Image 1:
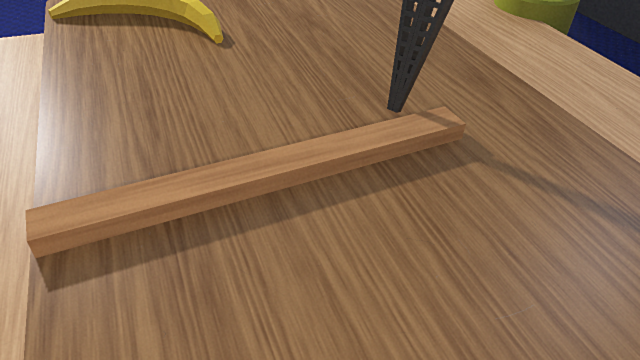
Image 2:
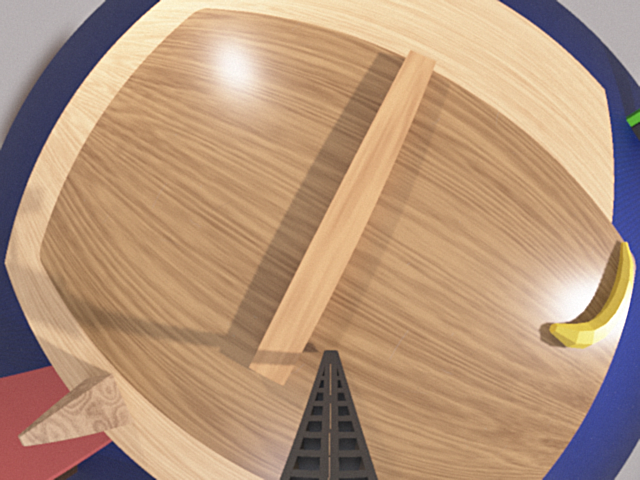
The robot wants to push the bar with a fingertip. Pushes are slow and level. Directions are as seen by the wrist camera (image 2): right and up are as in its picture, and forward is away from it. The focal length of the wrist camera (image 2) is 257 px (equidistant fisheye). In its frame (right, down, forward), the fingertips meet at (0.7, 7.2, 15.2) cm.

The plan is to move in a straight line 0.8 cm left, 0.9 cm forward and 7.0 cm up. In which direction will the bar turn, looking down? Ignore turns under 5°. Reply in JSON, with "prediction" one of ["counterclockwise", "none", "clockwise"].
{"prediction": "clockwise"}
